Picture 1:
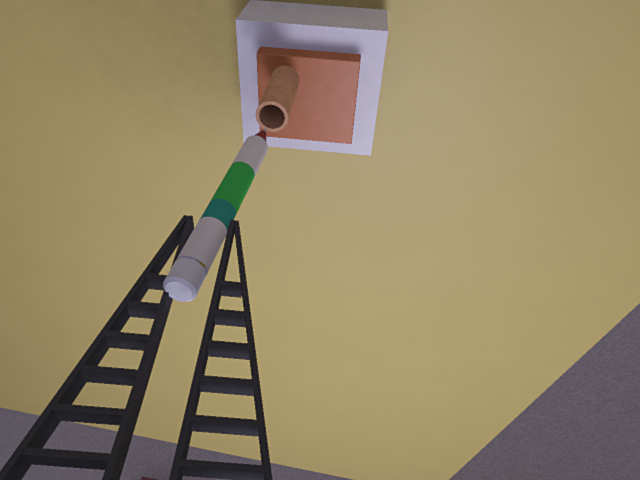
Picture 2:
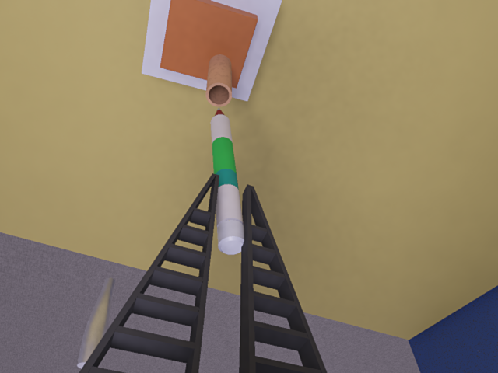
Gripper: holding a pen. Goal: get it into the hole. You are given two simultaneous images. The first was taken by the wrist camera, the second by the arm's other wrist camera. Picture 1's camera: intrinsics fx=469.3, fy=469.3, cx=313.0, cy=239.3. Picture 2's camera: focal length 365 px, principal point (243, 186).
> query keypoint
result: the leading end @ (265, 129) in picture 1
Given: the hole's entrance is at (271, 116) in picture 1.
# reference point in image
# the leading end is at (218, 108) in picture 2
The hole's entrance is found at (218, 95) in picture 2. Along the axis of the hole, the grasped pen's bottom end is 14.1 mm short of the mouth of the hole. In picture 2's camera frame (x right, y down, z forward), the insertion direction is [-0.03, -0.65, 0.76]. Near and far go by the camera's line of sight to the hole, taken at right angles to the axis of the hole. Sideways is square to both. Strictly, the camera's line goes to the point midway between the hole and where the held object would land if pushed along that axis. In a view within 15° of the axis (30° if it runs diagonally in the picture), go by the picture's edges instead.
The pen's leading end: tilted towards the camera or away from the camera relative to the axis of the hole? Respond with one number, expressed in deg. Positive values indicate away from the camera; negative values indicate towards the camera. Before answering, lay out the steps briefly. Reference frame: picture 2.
If it were straight, the pen would be seen about 29° from end-on
It's seen about 30° from end-on
Its tail end leans 30 - 29 = 1° away from the camera, so its leading end points towards the camera
Answer: -1

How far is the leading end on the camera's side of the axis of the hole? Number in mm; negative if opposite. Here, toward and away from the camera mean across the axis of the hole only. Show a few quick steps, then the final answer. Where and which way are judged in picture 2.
Picture 2: leading end at (218, 108), hole at (218, 95)
Picture 1: leading end at (265, 129), hole at (271, 116)
Let g be the gap along the axis, d the offset away from picture 2's camera, and s the offset to the right in picture 2
s ≈ 0.3 mm
In picture 2 it looks 7.3 mm out along the axis: 0.45 g + 0.89 d = 7.3
In picture 1 it looks 6.1 mm out along the axis: 0.48 g - 0.75 d + 0.46 s = 6.1
Solving: g = 14.1 mm, d = 1.1 mm
Answer: -1.1

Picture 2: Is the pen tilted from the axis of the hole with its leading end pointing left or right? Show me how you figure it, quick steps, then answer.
Leading end at (218, 108)
50 mm back along its center line: (224, 163)
If it were straight, that would be at (216, 162)
The difference has a component of 7.7 px right
At about 2.18 px/mm, that's 7.7 / 2.18 = 3.5 mm
Its tail end leans asin(3.5 / 50) = 4° that way, so its leading end points left
Answer: left

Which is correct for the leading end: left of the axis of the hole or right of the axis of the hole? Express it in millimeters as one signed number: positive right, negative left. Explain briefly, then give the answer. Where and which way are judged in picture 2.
Leading end at (218, 108), hole at (218, 95)
Gap along the axis ≈ 14.1 mm
Pushed straight in, it lands at (219, 96)
Its miss has a component of 0.5 px right
Scale that way ≈ 1.7 px/mm
Offset = 0.5 / 1.7 = 0.3 mm
Answer: +0.3
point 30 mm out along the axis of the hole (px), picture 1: (259, 149)
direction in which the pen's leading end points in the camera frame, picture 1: [0.18, -0.65, 0.74]
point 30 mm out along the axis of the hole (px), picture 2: (217, 121)
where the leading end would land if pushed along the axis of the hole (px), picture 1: (270, 114)

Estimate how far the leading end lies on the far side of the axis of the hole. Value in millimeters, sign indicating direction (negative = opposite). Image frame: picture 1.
-0.7
